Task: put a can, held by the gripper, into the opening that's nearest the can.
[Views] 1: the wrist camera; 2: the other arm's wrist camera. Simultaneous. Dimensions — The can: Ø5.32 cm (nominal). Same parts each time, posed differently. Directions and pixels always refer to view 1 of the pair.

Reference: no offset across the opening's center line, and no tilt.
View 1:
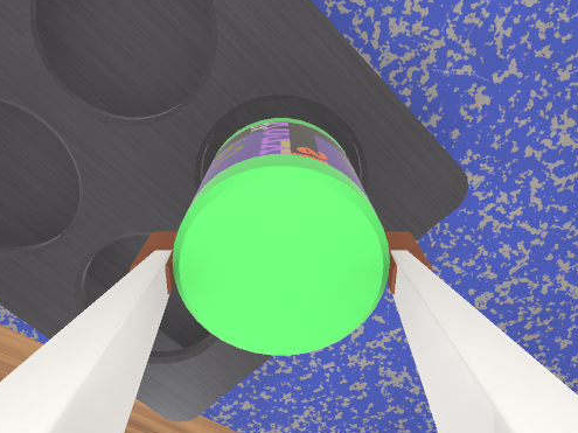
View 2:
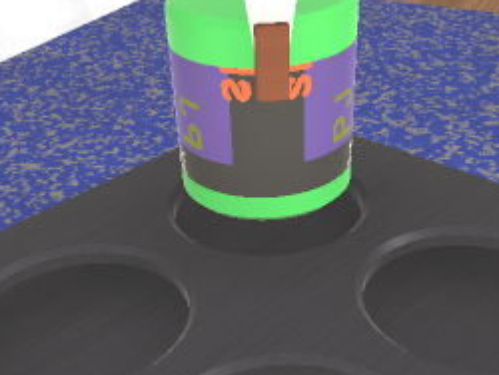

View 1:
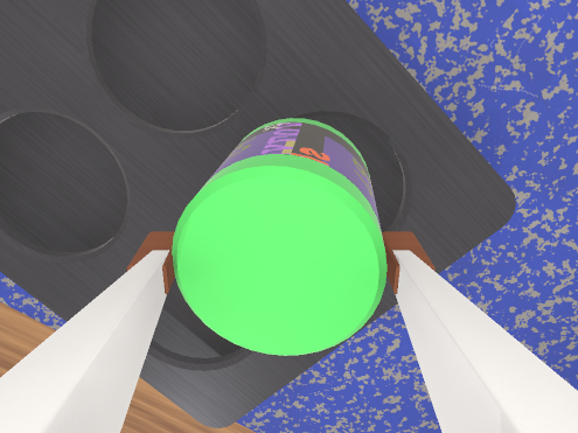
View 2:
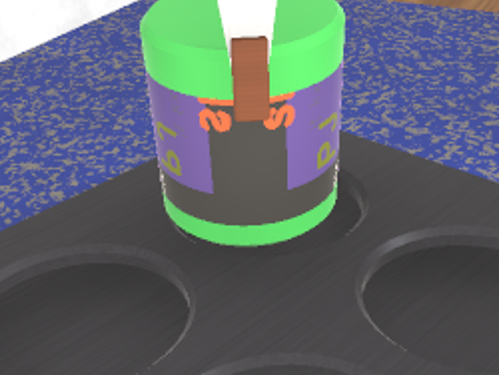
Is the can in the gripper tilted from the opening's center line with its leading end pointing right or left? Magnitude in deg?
4.0 degrees right

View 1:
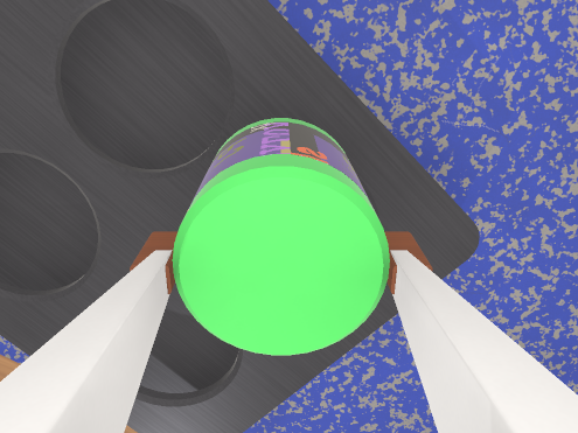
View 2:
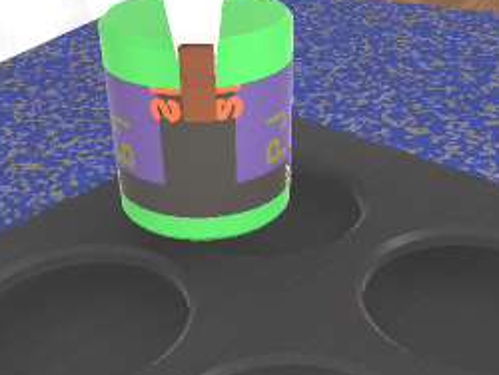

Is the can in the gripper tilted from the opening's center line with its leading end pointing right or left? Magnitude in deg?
1.0 degrees left

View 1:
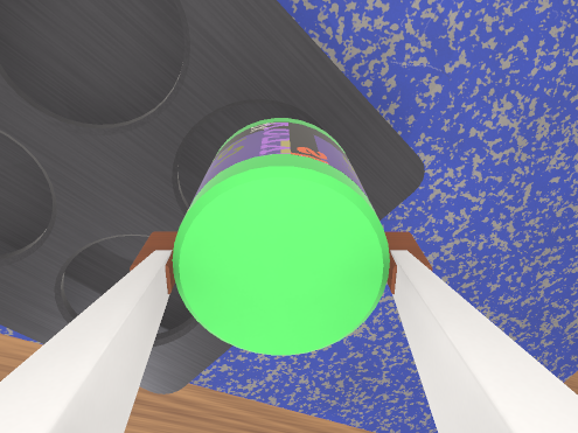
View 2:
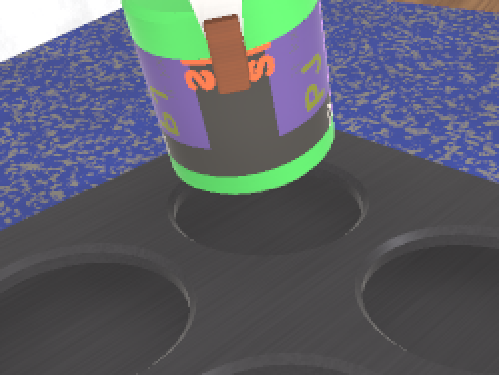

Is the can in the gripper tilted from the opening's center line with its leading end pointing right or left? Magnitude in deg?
6.8 degrees right

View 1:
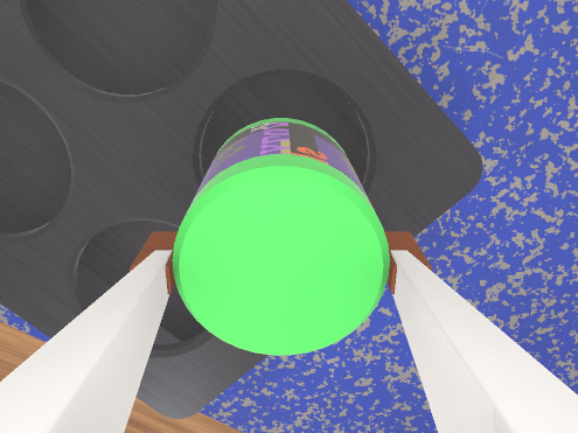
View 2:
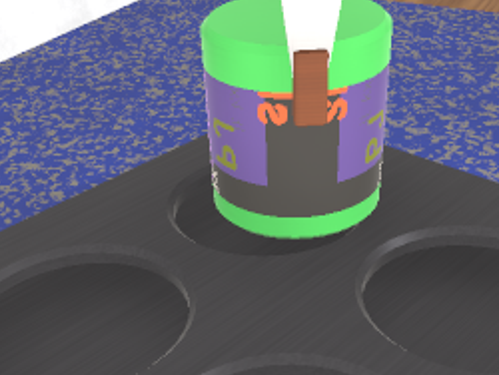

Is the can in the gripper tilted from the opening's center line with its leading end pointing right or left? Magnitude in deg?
0.0 degrees
